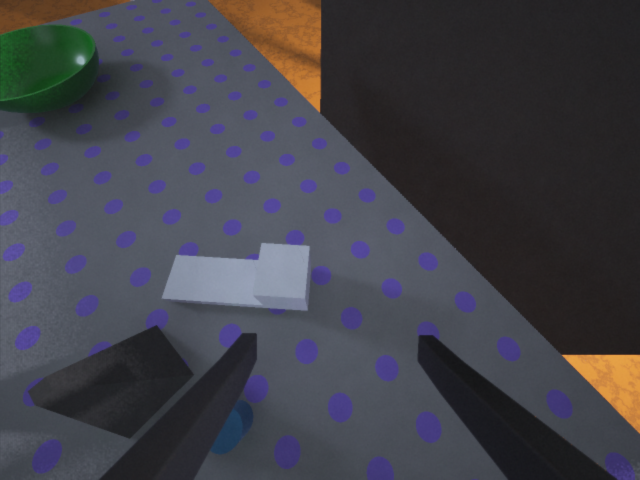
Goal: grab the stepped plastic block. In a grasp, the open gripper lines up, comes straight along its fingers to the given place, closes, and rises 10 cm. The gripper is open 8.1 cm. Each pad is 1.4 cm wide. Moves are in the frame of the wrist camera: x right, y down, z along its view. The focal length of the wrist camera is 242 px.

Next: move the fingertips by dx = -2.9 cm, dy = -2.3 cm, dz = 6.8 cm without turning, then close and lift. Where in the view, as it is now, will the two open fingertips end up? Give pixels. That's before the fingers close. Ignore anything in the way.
[243, 279] and [346, 280]

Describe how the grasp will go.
It's held firmly, and lifts cleanly.

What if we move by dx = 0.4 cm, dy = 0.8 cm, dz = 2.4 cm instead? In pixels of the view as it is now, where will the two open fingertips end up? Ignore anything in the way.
[274, 341] and [409, 343]

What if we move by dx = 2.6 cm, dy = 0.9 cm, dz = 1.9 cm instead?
[310, 348] and [449, 349]

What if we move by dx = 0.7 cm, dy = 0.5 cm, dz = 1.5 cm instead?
[277, 344] and [420, 346]

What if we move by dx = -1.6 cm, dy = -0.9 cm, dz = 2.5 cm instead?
[241, 313] and [375, 315]
